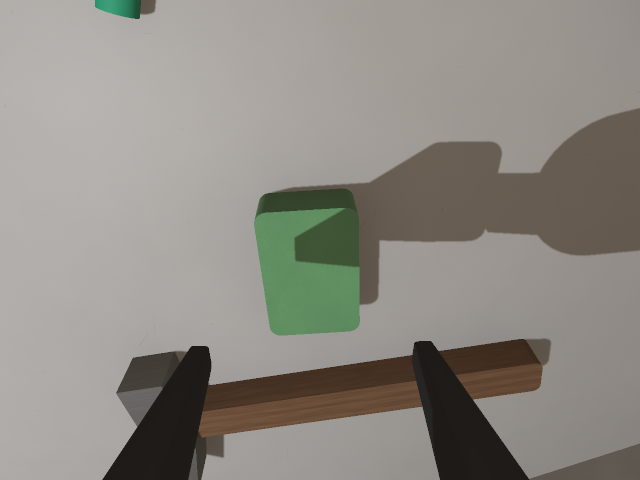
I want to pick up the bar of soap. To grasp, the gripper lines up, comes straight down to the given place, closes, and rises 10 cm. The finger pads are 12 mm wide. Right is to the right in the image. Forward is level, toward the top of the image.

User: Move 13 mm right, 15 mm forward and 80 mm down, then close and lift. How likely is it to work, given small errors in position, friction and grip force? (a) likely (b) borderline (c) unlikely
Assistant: b

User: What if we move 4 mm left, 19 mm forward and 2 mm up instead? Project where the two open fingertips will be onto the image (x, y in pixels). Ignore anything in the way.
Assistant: (188, 321) and (407, 316)

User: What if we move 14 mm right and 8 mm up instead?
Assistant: (244, 372) and (455, 367)
